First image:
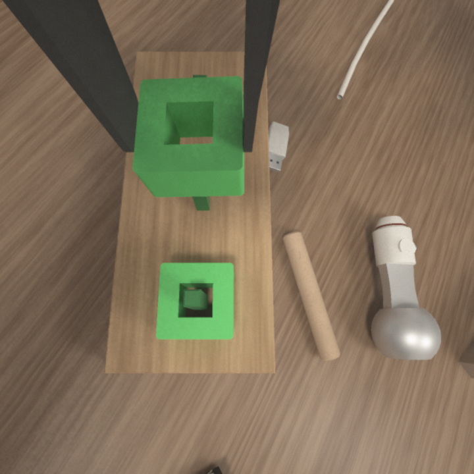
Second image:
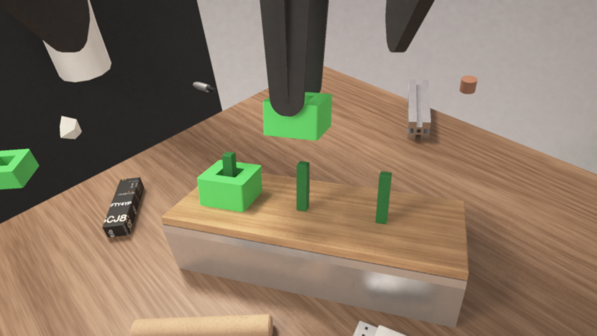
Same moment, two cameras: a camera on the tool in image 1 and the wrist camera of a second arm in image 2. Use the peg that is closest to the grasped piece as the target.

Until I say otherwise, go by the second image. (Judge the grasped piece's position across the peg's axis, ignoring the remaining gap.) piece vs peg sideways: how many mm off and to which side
2.9 mm, left
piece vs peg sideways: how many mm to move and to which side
2.9 mm, right
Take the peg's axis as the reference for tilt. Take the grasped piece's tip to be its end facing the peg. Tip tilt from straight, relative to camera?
3° toward the camera.
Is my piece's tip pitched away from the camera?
No.
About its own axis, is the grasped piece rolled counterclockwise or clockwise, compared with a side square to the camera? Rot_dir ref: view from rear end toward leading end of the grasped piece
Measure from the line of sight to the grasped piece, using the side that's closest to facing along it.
Clockwise
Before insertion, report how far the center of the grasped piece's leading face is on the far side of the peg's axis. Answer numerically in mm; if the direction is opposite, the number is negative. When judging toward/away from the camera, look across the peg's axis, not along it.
-3.7
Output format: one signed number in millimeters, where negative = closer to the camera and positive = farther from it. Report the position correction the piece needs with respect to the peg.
3.7
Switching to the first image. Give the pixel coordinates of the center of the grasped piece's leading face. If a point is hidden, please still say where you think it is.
(199, 155)
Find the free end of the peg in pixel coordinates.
(195, 178)
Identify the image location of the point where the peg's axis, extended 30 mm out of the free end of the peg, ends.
(185, 142)
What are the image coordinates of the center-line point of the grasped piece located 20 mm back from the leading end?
(189, 123)
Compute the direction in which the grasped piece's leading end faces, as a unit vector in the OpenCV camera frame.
[0.05, 0.25, 0.97]
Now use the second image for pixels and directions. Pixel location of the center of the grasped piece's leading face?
(298, 130)
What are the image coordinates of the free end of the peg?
(303, 163)
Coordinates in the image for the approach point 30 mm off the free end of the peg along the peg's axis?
(303, 119)
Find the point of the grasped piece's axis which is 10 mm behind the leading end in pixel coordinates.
(298, 114)
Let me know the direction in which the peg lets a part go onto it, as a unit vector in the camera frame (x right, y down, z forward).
[0.00, 0.91, 0.41]
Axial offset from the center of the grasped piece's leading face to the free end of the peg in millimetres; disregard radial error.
23.8 mm
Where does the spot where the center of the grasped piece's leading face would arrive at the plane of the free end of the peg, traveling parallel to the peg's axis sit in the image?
(298, 165)
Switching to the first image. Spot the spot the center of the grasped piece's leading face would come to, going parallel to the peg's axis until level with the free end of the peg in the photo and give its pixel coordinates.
(205, 181)
